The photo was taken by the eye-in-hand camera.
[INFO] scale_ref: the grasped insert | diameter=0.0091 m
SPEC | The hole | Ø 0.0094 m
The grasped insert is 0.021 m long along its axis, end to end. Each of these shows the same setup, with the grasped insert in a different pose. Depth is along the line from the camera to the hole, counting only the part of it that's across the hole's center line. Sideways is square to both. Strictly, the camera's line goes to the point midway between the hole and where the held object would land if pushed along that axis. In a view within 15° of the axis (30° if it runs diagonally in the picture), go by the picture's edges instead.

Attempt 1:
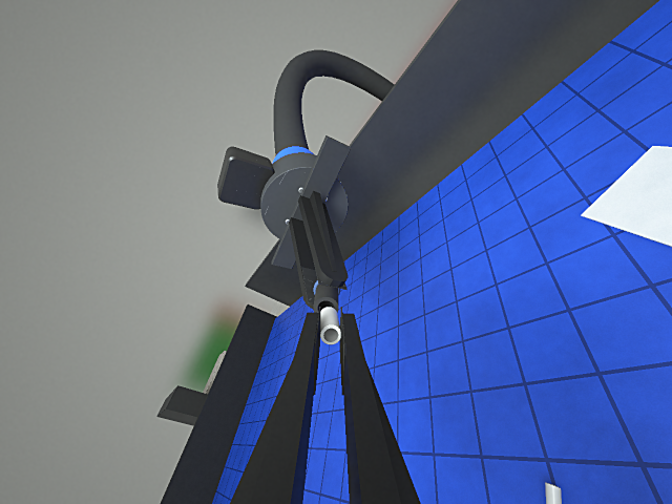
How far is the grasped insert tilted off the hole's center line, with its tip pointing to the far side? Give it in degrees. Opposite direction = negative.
10

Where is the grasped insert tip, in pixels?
(328,315)

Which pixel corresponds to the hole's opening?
(326,308)

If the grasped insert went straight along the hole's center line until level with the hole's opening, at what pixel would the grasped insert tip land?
(329,304)

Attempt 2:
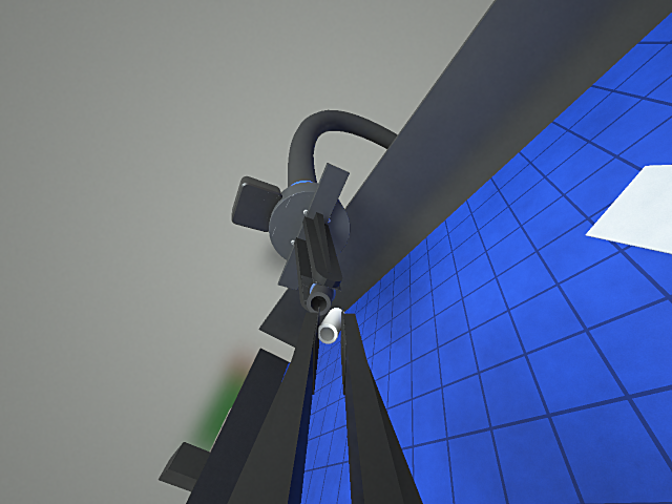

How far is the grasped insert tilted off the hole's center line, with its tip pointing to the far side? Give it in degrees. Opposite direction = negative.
0

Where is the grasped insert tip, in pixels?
(336,316)

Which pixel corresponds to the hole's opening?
(318,303)

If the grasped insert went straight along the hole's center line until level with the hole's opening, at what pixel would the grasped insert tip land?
(338,305)

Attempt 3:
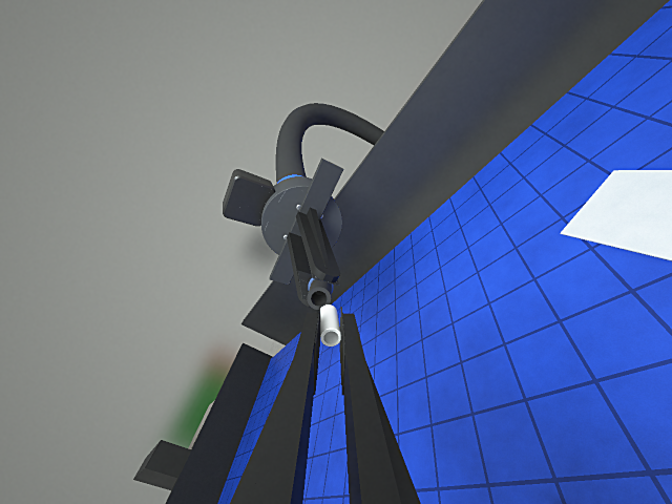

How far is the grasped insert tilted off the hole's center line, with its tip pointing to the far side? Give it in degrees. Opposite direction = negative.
-6

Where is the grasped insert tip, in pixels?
(328,313)

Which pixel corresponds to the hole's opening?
(319,298)

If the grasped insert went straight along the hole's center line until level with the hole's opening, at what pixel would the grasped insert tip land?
(328,298)

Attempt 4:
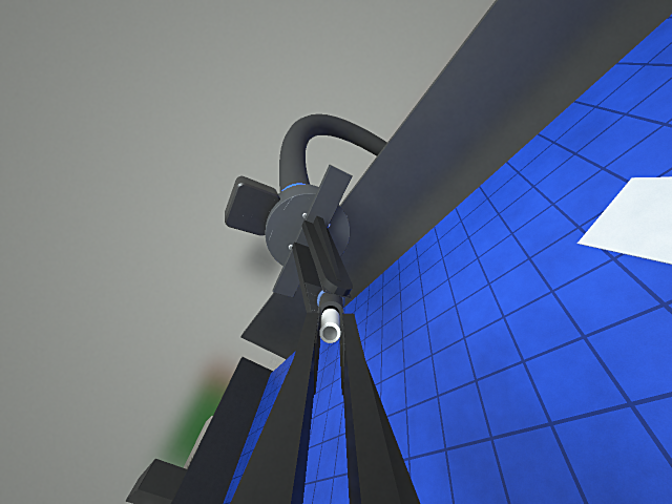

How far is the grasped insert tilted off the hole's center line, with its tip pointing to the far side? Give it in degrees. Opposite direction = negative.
3

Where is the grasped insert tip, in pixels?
(330,317)

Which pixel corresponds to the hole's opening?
(330,314)

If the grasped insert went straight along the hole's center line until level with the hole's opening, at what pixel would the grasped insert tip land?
(330,313)

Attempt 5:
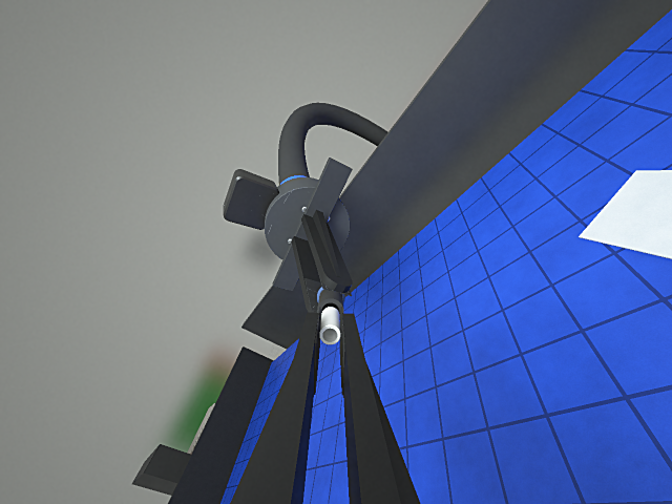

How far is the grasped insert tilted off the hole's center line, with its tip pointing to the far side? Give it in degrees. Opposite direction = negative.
0

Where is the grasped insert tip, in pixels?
(330,315)

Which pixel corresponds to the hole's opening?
(330,311)

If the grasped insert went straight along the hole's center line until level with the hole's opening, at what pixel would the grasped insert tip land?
(330,311)

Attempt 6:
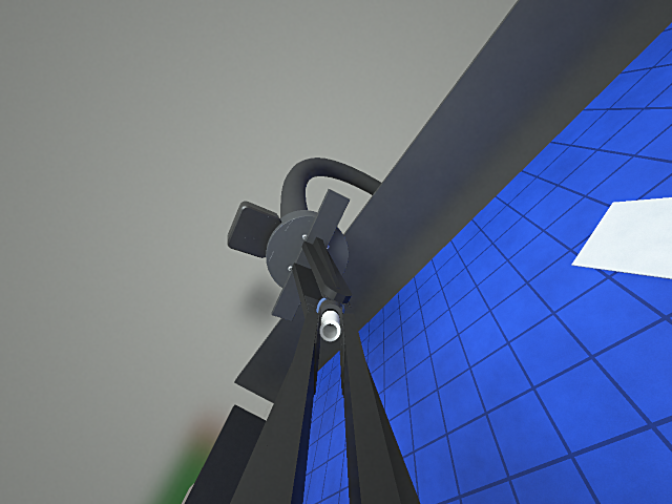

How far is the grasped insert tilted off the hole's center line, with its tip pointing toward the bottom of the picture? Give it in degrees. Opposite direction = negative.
-1

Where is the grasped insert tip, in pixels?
(330,319)

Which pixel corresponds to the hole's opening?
(330,317)

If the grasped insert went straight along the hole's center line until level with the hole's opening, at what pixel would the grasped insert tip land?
(330,317)

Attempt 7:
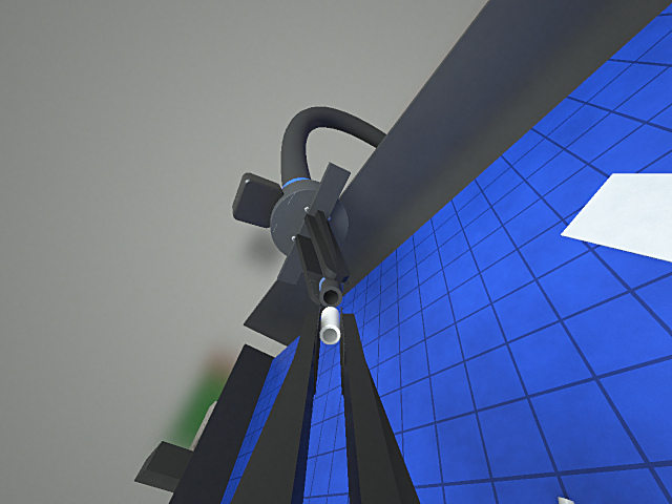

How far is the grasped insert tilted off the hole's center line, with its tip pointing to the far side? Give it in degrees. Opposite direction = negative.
0

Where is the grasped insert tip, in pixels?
(330,315)

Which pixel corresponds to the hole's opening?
(331,297)

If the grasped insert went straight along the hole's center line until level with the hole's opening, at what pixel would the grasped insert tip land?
(331,297)

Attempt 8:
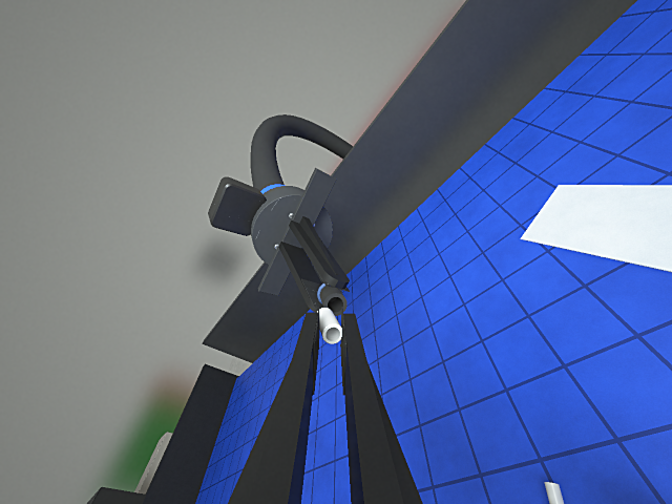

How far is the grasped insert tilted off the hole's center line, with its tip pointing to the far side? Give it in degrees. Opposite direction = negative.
-1

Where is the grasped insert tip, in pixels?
(324,316)

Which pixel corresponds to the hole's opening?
(335,304)

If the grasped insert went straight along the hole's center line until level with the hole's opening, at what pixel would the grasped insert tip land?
(320,303)
